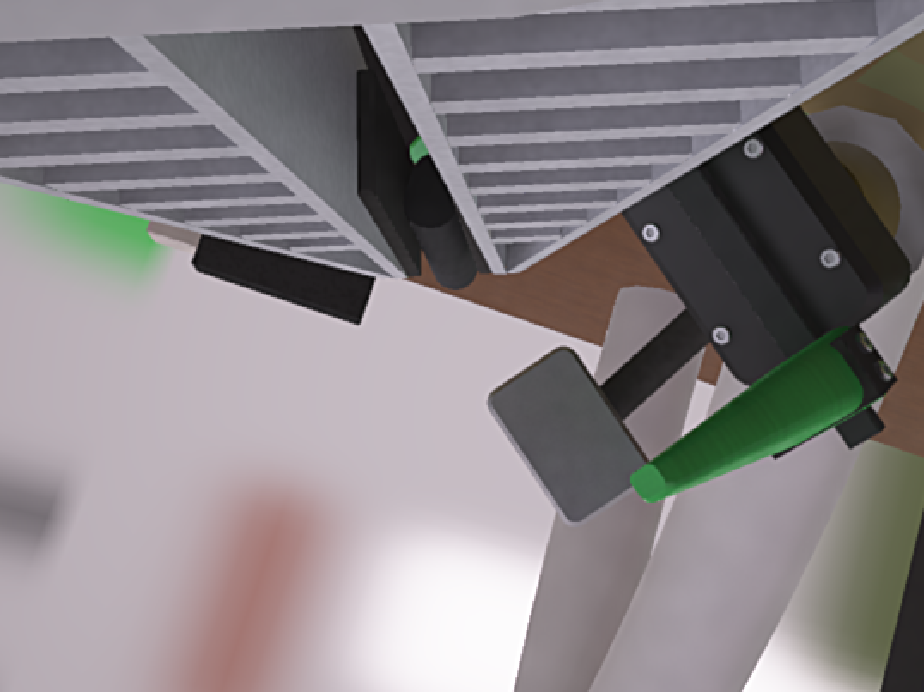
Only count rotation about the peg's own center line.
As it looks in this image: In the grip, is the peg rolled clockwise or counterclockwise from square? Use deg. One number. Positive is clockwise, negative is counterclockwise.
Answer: 19
